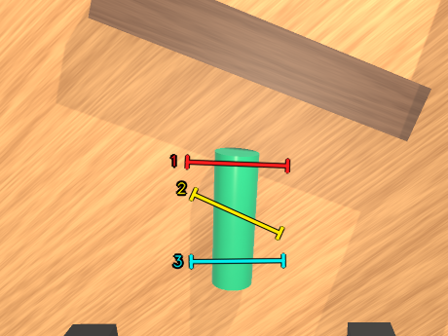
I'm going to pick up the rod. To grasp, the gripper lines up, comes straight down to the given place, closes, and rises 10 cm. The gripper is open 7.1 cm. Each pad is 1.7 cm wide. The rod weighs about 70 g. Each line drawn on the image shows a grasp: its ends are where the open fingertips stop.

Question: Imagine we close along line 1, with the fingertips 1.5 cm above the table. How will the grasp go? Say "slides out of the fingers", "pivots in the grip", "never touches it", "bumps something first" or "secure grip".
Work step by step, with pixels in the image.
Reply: Open fingertips: [187, 162] and [287, 165]
Way in: clear.
The fingers overlap it by 1.6 cm from their tips.
Width at the pads: 3.1 cm
Once gripped, the pads press on it head-on.
Weight: about 70 g
Center of mass: [234, 220], 4.4 cm horizontally from the middle of where it's gripped
The pads can hold that.
Answer: secure grip
